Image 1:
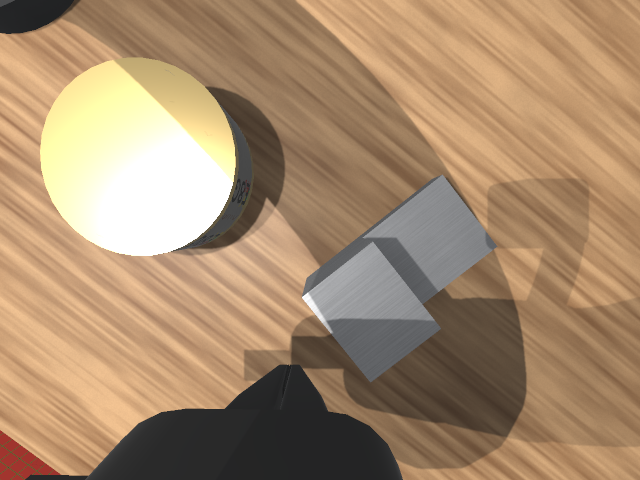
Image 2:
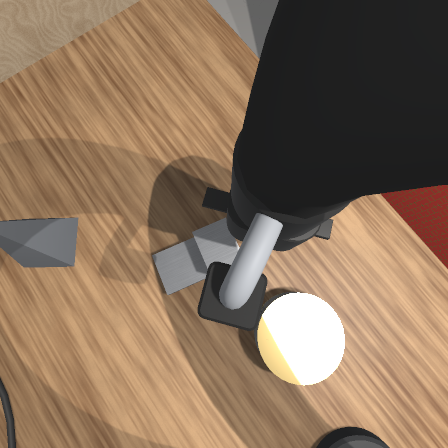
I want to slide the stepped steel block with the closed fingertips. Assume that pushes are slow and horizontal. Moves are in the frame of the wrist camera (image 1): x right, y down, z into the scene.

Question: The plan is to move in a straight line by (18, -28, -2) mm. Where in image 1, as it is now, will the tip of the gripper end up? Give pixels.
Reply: (331, 310)

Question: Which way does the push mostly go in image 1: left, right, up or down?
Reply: up

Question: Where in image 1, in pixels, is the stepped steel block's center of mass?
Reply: (383, 281)

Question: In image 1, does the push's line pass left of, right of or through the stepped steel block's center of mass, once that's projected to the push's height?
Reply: Left of it

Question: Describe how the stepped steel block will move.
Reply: It slides, and turns clockwise by about 10° (seen from above).
